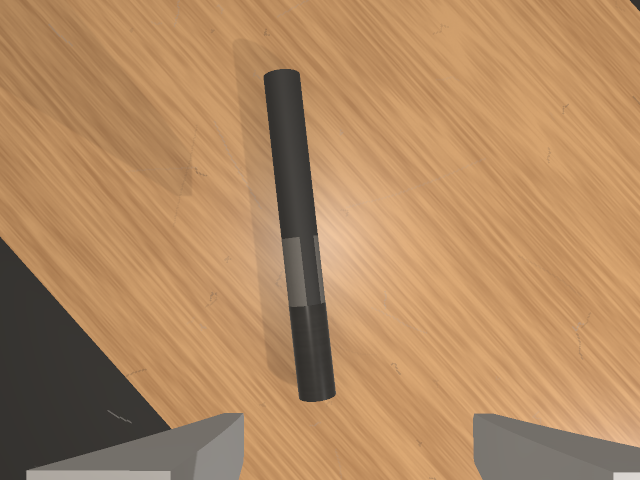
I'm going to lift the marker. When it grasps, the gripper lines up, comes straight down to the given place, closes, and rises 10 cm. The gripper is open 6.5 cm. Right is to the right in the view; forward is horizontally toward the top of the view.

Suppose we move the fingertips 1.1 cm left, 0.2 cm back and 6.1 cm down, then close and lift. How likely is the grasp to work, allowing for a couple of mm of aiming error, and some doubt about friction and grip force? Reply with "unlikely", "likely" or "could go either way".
unlikely

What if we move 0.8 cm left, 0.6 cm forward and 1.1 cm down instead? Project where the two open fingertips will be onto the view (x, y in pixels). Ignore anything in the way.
[223, 402] and [435, 403]

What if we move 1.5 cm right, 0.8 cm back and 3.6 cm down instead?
[303, 418] and [485, 419]
